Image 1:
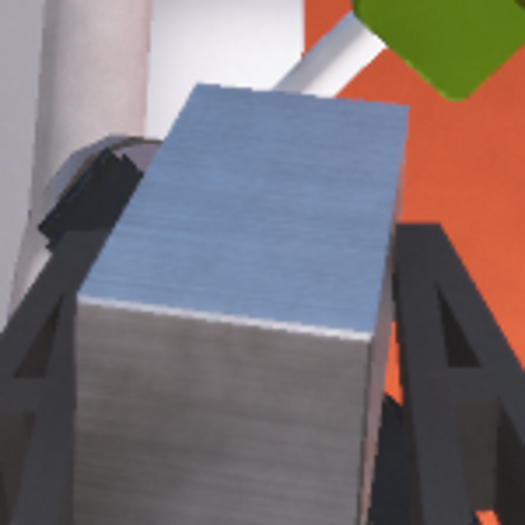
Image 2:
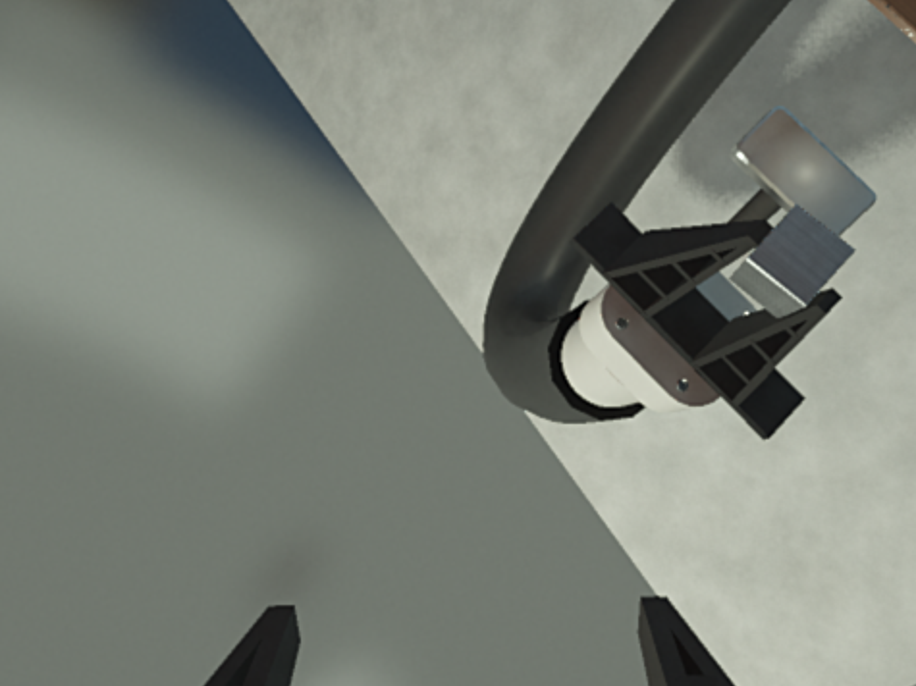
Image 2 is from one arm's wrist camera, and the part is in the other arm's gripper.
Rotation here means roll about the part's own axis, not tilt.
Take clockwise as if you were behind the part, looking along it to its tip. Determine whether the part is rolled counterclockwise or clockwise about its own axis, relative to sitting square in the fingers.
clockwise
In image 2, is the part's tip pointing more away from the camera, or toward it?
toward
